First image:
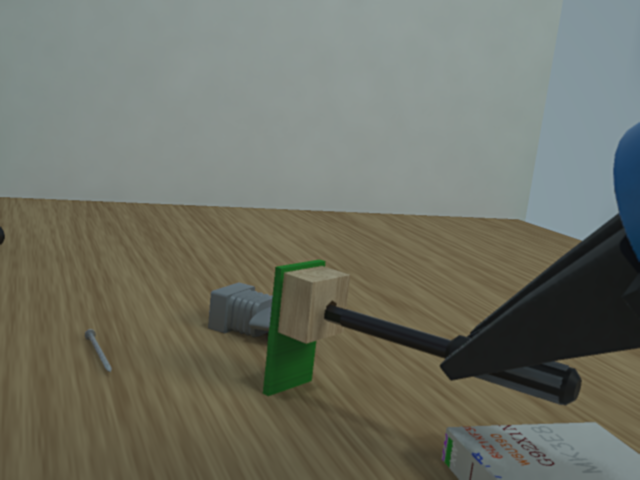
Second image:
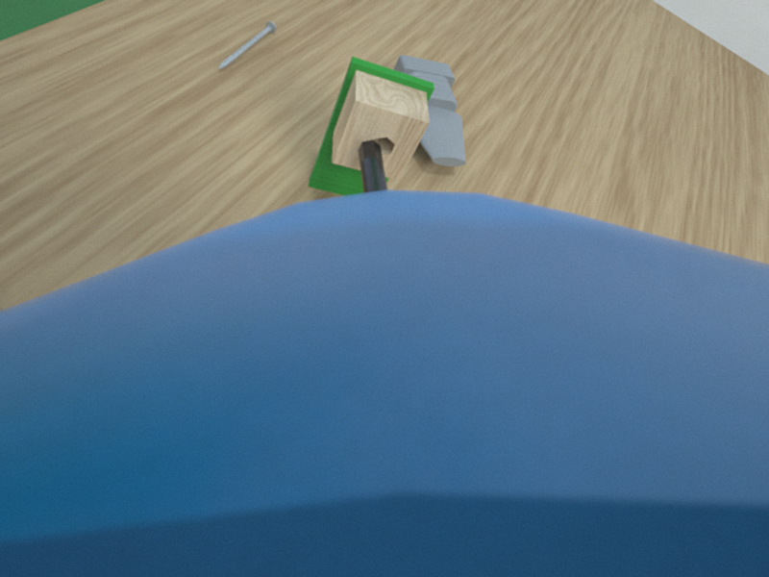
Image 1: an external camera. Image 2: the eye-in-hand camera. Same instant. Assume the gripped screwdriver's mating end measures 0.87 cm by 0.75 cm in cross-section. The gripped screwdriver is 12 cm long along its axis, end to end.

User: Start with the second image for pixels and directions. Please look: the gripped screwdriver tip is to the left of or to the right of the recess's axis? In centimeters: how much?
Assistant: 0.52 cm left
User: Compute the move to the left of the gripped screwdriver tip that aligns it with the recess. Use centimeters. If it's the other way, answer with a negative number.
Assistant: -0.52
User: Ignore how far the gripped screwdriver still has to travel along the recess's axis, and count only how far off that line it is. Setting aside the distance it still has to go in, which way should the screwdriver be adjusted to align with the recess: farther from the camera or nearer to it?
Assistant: Farther
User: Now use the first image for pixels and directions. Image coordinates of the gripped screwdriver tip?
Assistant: (327, 312)
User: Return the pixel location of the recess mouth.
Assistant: (331, 309)
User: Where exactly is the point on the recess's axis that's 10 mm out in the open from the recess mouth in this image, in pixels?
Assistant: (346, 315)
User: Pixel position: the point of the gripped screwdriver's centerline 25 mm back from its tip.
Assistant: (372, 326)
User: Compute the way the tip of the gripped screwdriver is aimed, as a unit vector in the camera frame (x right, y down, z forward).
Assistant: [-0.82, -0.20, 0.54]
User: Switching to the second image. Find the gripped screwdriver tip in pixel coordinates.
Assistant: (369, 147)
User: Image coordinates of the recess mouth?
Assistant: (382, 146)
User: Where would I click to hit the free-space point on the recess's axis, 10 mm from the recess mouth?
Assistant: (383, 164)
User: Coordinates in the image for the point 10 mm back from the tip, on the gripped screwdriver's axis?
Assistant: (371, 165)
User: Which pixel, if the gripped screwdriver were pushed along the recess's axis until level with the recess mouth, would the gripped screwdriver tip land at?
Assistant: (369, 142)
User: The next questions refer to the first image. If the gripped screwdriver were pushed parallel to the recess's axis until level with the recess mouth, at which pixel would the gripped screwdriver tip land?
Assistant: (323, 311)
